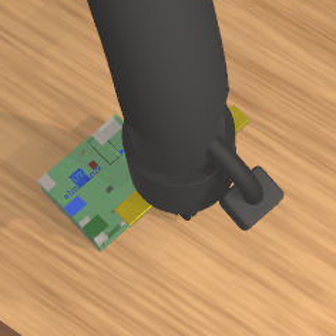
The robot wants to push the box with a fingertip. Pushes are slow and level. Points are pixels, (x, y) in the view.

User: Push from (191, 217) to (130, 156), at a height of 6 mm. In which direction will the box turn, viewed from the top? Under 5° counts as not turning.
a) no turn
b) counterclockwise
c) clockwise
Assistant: b
